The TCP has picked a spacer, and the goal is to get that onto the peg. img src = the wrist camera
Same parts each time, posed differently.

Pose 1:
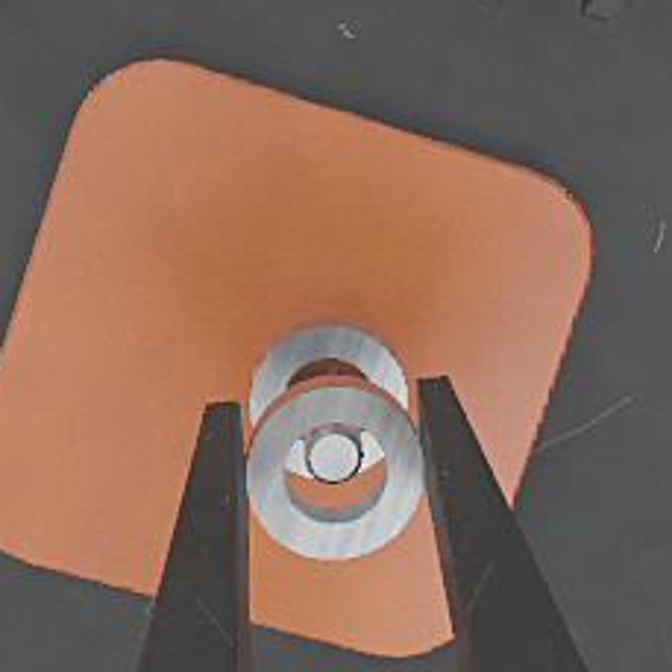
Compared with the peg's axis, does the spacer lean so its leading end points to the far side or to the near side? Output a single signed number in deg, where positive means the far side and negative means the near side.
0
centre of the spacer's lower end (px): [334, 458]
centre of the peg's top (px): [334, 457]
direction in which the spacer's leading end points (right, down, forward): [-0.10, -0.09, 0.99]

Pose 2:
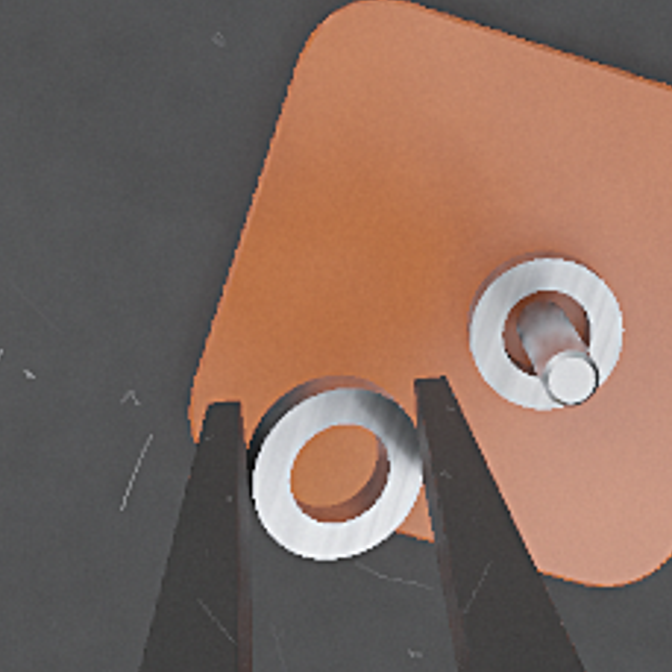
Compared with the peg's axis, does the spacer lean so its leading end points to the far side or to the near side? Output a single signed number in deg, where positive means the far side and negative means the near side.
-6
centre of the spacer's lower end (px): [328, 457]
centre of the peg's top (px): [572, 380]
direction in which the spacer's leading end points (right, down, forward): [-0.34, -0.13, 0.93]

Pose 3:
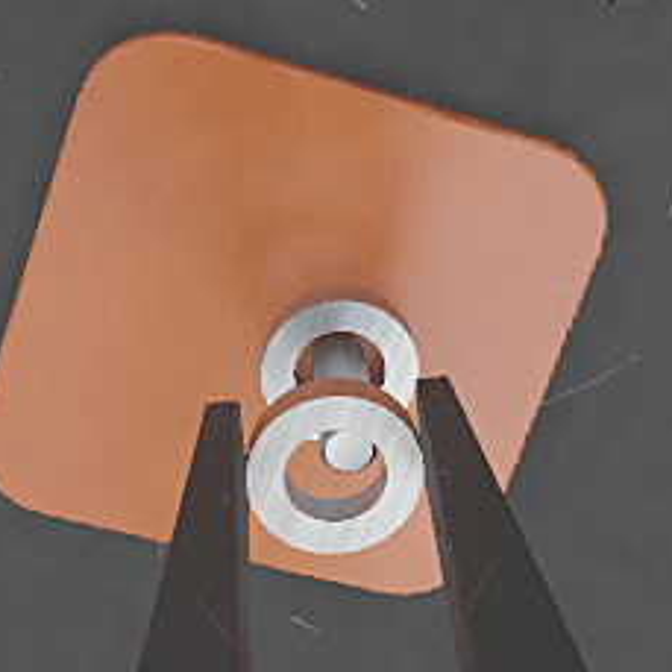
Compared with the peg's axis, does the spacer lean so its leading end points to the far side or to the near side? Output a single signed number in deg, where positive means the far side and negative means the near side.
0
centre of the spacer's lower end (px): [333, 454]
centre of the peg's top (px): [349, 450]
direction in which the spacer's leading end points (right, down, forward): [-0.10, -0.26, 0.96]

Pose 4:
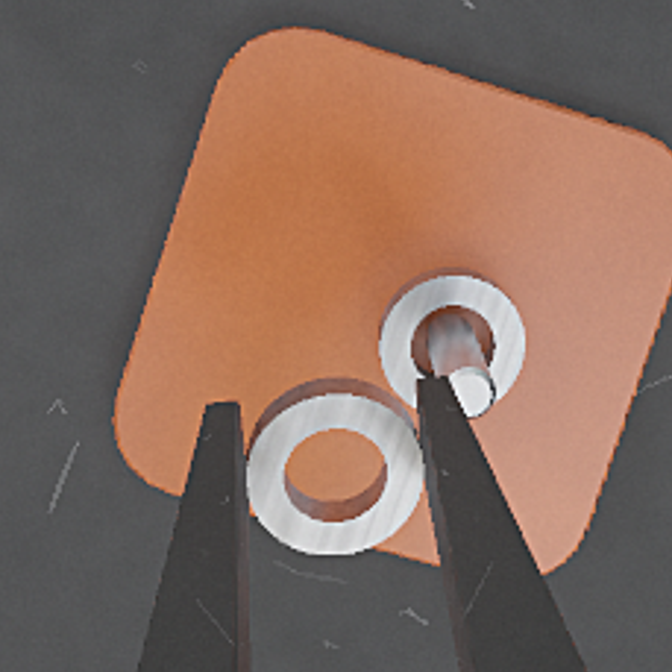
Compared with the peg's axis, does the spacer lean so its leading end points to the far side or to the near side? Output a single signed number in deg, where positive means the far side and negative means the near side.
-6
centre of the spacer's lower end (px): [333, 455]
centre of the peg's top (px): [469, 395]
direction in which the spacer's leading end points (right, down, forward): [-0.11, -0.23, 0.97]

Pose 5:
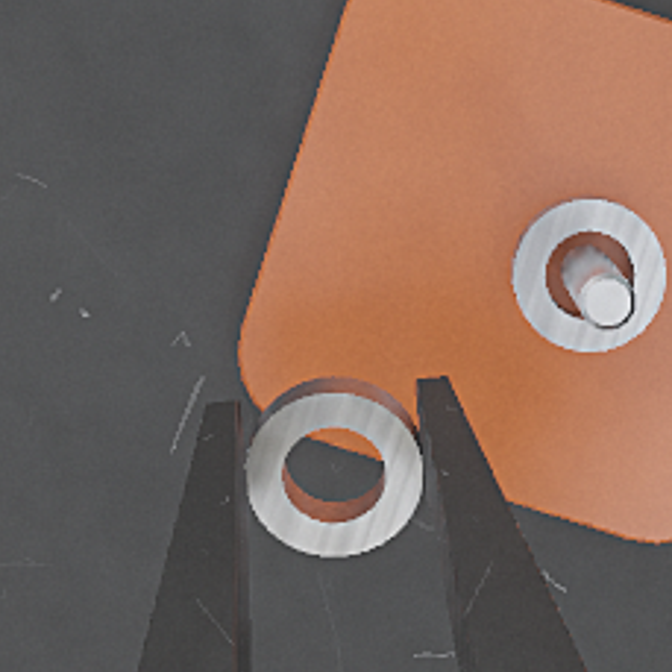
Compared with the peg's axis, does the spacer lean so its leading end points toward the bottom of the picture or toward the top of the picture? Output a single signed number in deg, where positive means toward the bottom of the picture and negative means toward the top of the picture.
-11
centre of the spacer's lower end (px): [335, 455]
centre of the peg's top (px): [608, 302]
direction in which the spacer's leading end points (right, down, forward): [-0.02, -0.20, 0.98]
